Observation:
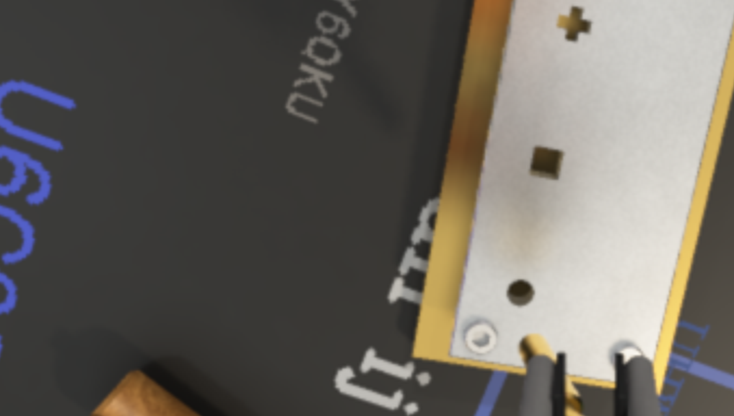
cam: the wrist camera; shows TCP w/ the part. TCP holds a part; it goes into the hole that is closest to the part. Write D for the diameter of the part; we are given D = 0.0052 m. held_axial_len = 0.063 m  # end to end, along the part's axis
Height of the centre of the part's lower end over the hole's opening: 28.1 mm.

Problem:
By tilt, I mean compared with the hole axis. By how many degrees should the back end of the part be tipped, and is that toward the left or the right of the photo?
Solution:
7°, toward the left.

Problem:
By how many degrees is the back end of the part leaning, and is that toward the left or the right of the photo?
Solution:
7°, toward the right.

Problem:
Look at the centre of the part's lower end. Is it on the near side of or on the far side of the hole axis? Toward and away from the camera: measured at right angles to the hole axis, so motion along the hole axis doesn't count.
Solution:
Far side

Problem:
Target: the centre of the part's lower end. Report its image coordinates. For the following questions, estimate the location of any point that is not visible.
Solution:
[532, 346]

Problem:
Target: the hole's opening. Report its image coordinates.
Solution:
[520, 293]

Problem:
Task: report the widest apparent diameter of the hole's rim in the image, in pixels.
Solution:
28 px

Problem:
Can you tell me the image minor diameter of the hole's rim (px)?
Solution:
26 px

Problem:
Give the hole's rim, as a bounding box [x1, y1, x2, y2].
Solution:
[506, 279, 534, 306]

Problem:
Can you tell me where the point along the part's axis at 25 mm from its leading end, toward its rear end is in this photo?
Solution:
[562, 402]

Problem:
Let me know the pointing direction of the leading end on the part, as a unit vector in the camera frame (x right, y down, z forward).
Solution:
[-0.23, -0.26, 0.94]

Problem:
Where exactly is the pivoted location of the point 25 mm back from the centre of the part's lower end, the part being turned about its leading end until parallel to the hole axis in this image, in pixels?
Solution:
[542, 404]

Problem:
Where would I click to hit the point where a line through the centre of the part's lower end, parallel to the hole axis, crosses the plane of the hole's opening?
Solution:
[524, 298]
